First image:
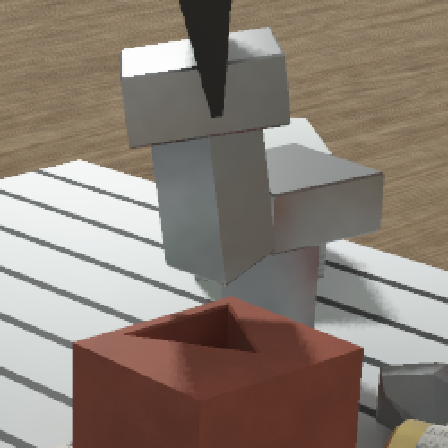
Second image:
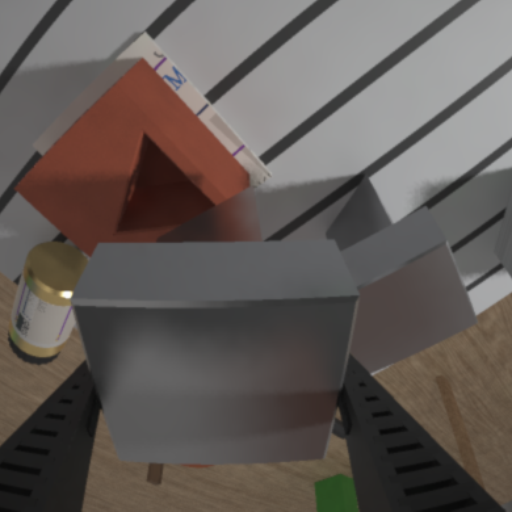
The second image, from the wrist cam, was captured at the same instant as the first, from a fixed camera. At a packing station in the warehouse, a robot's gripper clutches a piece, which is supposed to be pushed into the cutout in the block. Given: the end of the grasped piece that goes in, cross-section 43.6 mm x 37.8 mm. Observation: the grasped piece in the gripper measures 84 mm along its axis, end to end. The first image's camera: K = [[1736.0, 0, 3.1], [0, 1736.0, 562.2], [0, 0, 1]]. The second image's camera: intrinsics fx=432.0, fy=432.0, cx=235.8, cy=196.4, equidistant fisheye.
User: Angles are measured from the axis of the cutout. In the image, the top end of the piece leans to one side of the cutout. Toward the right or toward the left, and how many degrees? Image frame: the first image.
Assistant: Toward the left, 8.4°
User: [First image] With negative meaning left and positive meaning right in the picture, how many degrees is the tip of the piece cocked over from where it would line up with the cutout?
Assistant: 8.4°
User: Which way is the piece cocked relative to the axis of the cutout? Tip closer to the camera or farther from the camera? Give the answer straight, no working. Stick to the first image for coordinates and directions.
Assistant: Closer
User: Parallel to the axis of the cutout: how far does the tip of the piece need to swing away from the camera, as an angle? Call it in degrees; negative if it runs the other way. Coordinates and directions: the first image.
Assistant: 1.8
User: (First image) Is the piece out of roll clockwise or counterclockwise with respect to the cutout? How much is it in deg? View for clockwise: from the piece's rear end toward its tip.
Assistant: Clockwise, 38.9 degrees
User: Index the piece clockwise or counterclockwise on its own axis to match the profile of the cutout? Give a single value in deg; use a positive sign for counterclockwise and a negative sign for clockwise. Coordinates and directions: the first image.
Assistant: 38.9
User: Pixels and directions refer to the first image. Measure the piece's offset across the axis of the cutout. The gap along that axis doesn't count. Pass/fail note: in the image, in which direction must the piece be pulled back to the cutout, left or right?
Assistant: Left
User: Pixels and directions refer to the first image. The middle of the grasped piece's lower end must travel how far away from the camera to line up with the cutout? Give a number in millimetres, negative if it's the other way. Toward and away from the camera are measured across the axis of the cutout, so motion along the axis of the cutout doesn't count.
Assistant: -26.1
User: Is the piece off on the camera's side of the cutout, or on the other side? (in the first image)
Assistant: the other side
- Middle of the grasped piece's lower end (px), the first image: [222, 268]
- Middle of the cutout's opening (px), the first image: [203, 329]
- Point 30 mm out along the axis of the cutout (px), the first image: [206, 254]
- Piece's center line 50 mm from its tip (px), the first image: [208, 142]
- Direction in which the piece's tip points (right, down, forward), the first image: [0.16, 0.89, 0.43]
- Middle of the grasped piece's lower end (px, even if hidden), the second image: [220, 235]
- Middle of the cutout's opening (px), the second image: [161, 198]
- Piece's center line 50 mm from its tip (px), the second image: [219, 314]
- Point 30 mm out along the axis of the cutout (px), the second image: [148, 240]
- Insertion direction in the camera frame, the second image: [0.02, -0.51, 0.86]
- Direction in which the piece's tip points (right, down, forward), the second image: [-0.02, -0.38, 0.92]
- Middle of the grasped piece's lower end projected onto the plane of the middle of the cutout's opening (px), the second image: [222, 214]
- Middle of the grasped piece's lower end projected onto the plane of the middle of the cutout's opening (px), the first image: [220, 306]
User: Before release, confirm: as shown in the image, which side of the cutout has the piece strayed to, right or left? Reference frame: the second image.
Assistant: Right
